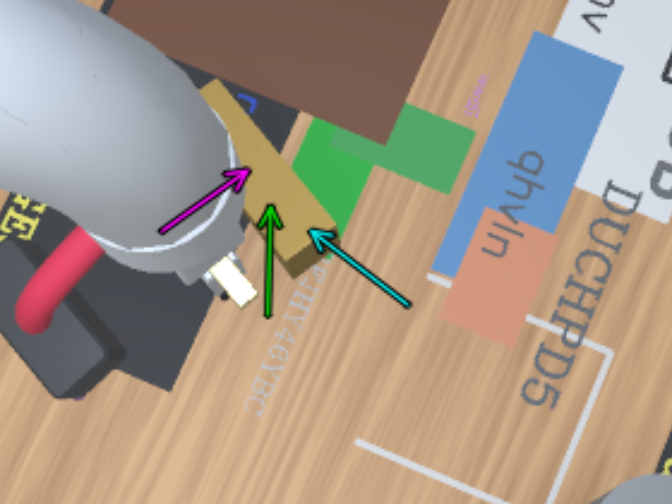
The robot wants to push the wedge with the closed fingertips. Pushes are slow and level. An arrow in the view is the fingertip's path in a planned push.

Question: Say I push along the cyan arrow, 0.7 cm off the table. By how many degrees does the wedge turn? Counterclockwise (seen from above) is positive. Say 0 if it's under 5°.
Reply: 0
